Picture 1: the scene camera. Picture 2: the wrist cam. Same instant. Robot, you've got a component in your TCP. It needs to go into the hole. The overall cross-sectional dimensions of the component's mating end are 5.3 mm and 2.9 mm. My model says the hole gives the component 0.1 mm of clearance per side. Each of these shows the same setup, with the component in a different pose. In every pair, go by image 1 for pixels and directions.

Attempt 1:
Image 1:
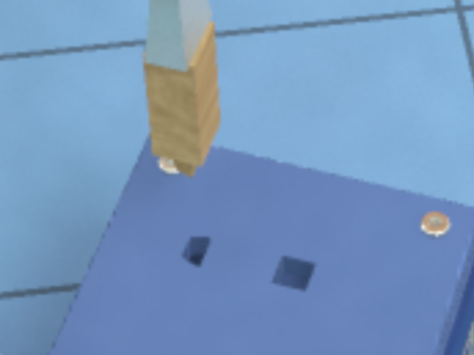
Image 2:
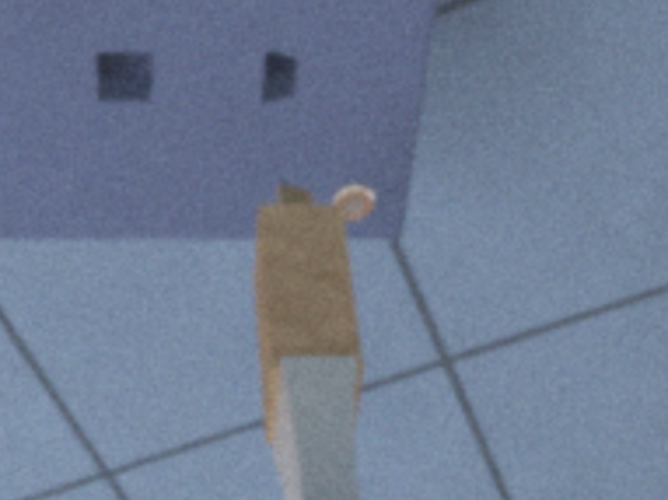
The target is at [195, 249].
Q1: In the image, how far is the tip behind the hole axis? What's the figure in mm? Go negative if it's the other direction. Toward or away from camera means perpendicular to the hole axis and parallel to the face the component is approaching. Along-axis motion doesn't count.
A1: 0.0
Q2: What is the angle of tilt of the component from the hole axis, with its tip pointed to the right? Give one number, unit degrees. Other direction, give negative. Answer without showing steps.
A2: 0
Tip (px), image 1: [188, 161]
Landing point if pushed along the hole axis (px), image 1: [195, 249]
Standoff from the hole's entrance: 19.7 mm

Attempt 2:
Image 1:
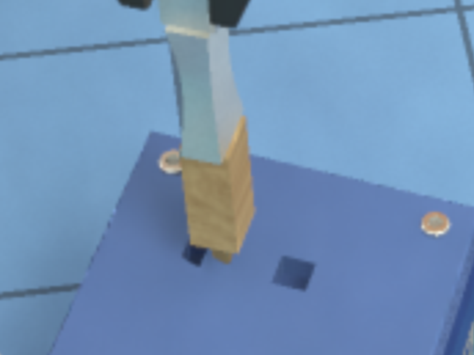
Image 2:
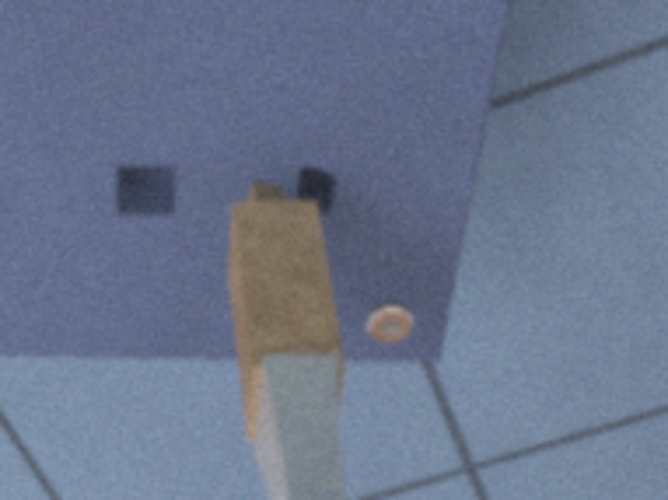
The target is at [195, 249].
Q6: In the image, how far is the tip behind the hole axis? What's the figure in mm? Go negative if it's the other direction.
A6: -1.1
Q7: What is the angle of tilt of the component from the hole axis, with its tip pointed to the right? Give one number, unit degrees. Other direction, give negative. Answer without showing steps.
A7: 2
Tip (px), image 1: [225, 249]
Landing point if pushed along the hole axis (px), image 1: [225, 253]
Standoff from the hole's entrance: 0.9 mm

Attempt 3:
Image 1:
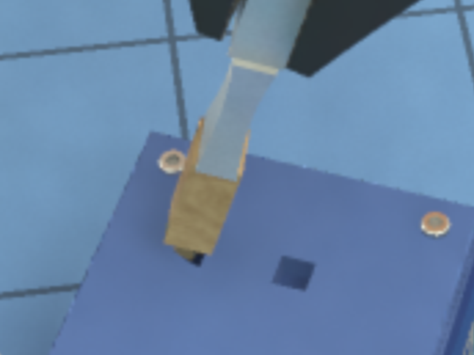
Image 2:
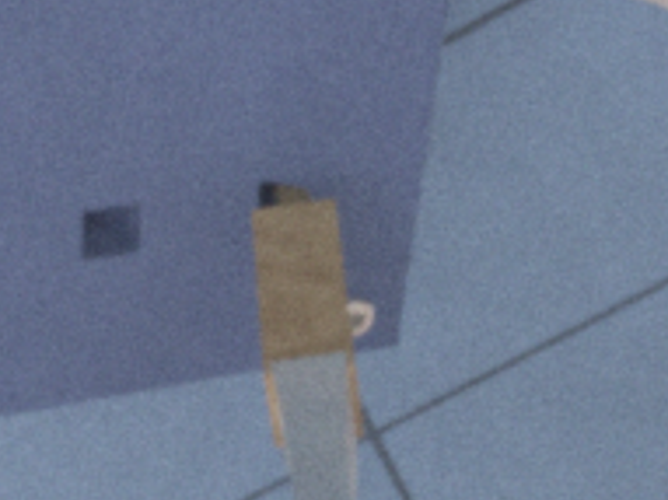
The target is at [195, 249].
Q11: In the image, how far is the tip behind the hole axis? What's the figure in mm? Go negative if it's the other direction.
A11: 0.7
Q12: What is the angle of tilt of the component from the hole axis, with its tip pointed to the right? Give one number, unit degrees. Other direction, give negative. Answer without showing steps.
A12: -14
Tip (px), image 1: [185, 244]
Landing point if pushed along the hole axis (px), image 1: [185, 246]
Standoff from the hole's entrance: 0.6 mm

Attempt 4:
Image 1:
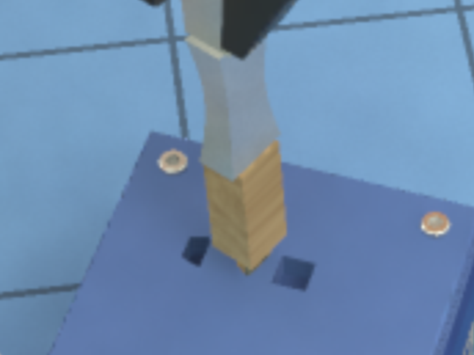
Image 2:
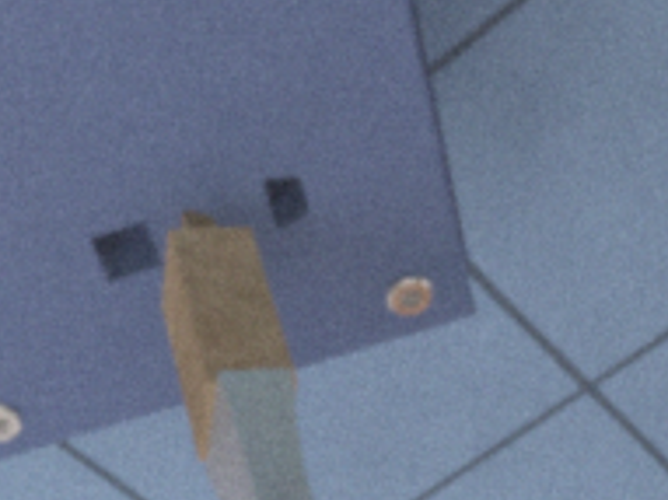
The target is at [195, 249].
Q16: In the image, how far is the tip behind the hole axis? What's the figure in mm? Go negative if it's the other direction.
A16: -2.8
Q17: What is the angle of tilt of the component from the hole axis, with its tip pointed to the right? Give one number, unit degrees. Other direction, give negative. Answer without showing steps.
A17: 2
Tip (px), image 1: [252, 260]
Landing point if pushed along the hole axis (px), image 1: [252, 261]
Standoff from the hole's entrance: 0.2 mm

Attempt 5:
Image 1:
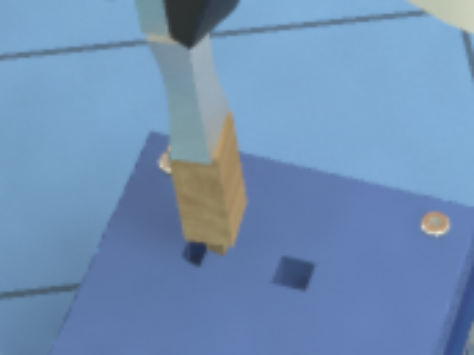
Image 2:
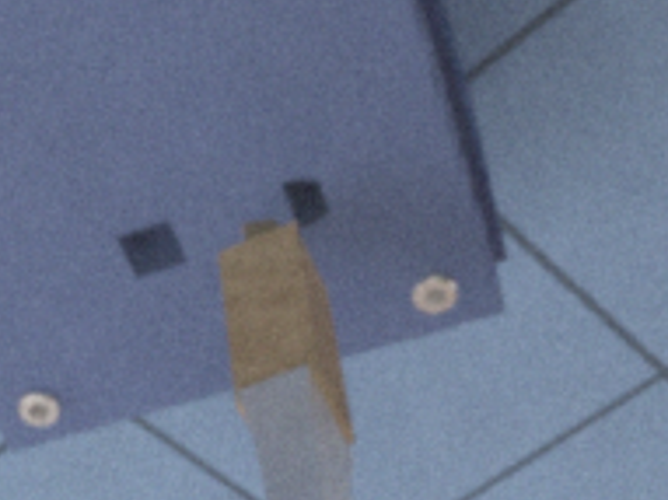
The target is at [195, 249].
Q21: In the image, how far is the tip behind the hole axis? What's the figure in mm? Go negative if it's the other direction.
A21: -1.5
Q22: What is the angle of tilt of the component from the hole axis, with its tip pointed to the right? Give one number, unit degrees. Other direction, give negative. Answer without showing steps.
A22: 4
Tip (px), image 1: [219, 240]
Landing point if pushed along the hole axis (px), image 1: [220, 256]
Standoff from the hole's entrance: 3.7 mm

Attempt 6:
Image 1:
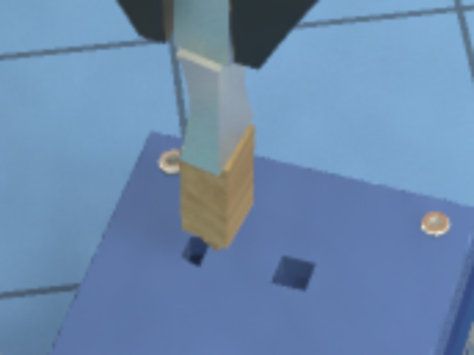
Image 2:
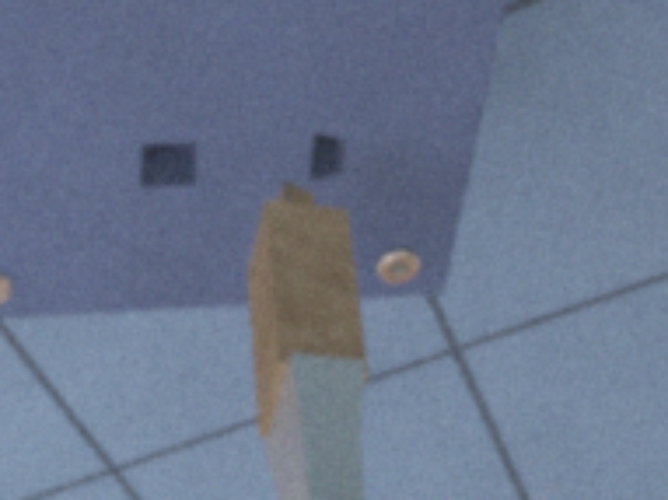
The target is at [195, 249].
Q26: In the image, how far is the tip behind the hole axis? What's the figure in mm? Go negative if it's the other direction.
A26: -5.0
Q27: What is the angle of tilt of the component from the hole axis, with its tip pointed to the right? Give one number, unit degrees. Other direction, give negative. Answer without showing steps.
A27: -2
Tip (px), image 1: [217, 233]
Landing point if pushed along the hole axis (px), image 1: [220, 276]
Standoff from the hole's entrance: 9.9 mm
